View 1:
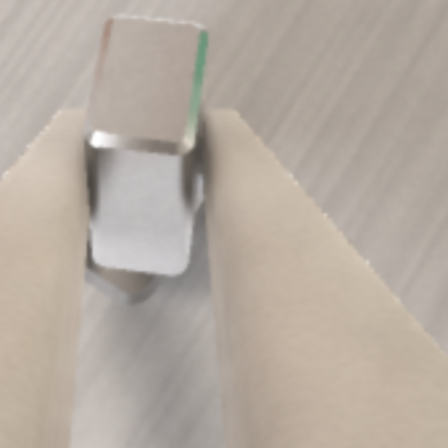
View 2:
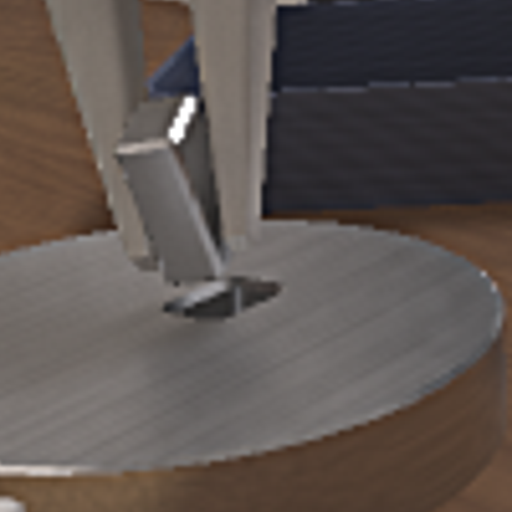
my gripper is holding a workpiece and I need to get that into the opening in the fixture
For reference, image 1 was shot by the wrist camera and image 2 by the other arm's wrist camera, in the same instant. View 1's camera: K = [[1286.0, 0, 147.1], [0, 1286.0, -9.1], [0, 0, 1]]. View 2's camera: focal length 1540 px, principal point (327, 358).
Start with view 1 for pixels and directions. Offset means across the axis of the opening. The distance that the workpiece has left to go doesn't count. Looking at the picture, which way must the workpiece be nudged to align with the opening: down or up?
Up
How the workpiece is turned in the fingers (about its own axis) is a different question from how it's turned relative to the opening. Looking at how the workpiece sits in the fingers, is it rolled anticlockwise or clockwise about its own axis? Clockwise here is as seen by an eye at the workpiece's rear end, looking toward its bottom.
Clockwise
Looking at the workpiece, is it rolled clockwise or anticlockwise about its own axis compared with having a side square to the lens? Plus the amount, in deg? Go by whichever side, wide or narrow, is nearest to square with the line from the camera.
Clockwise, 8 deg
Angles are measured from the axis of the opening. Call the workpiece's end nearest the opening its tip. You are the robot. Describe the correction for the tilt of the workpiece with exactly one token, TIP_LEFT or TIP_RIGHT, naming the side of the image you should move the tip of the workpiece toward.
TIP_RIGHT
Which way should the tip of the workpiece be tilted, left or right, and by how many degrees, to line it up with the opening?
Right, 10 degrees
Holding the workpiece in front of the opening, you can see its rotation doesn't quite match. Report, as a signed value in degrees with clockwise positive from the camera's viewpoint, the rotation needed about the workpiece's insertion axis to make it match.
+27 degrees
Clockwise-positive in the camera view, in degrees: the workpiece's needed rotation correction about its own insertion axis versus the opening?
27°
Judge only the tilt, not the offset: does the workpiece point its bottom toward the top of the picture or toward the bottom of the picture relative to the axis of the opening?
Down
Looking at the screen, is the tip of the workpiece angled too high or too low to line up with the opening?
Too low
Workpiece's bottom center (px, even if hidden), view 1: (147, 211)
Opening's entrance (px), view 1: (134, 212)
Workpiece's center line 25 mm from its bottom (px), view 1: (147, 79)
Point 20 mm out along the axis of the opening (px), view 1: (98, 165)
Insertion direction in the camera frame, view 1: [0.17, 0.39, 0.90]
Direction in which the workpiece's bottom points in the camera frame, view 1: [0.00, 0.63, 0.78]
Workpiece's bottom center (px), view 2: (206, 258)
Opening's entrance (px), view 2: (224, 297)
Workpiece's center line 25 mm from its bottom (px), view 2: (154, 122)
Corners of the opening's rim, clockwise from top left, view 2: (164, 307), (232, 278), (283, 288), (216, 319)
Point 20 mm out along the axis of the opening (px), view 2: (211, 176)
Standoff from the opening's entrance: 6.2 mm
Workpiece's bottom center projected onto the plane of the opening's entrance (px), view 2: (210, 295)
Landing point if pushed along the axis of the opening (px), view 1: (157, 224)
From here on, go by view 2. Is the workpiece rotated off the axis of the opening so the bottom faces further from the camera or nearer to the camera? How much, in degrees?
Further, 13 deg
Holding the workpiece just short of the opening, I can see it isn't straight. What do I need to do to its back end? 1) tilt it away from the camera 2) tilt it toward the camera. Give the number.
1
